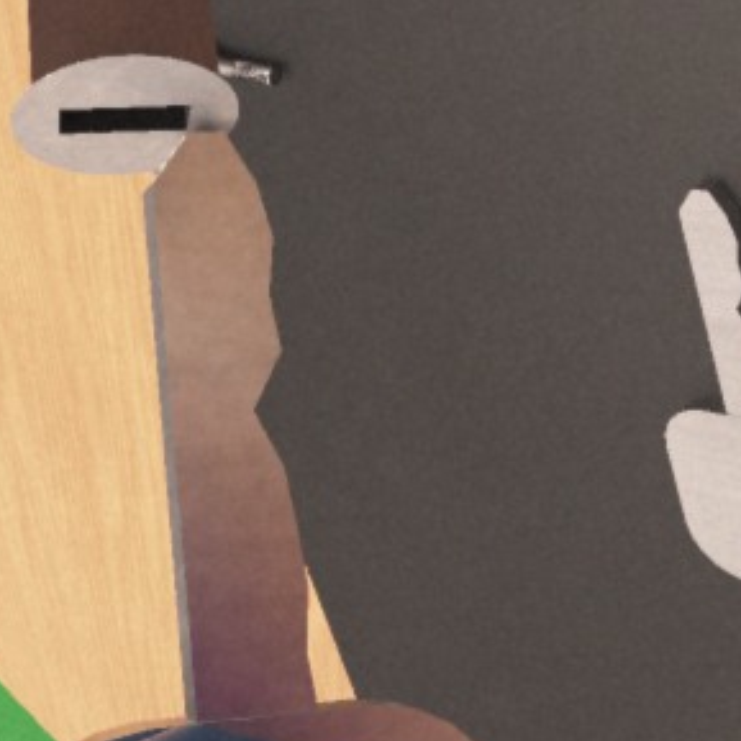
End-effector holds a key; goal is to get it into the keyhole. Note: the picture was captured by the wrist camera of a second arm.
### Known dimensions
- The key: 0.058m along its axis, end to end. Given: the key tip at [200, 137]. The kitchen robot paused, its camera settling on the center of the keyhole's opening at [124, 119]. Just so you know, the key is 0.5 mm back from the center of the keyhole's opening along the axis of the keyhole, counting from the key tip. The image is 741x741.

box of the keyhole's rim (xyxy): [58, 104, 191, 133]
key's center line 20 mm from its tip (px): [233, 493]
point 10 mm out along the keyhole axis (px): [137, 281]
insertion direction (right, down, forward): [-0.06, -0.90, 0.44]
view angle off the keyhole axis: 59.0°
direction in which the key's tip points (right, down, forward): [-0.07, -0.98, 0.20]
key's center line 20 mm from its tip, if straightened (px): [237, 478]
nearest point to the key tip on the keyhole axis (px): [124, 126]
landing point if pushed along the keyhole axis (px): [200, 129]
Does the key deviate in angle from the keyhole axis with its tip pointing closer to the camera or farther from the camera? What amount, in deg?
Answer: 14.5° closer
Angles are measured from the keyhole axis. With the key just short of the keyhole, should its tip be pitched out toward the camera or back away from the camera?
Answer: Back away from the camera
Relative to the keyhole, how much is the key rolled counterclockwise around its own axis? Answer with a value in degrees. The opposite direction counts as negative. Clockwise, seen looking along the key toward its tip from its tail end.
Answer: -9.4
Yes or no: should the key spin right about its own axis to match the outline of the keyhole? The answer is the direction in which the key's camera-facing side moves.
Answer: no
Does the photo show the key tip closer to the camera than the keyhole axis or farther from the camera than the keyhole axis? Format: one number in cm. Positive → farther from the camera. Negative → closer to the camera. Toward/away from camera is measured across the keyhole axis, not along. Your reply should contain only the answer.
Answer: 0.20
